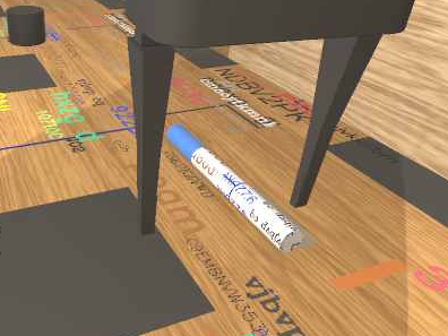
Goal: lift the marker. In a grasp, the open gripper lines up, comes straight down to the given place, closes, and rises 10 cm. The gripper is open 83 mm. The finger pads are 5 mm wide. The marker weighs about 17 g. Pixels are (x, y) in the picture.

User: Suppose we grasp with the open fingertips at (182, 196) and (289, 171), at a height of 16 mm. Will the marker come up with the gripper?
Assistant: No.
